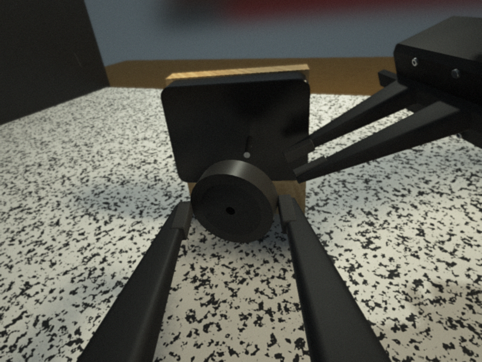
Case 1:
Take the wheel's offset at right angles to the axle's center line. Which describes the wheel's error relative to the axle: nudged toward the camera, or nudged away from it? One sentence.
It's nudged toward the camera.

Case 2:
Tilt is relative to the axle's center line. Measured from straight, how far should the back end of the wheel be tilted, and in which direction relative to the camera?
4°, toward the camera

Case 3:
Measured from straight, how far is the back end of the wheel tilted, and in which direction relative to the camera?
4°, away from the camera

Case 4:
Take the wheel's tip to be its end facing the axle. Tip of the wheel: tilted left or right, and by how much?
Right by 10°

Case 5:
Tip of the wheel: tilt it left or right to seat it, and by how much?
Left by 10°

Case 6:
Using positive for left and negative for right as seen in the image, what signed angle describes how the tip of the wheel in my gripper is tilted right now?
-10°
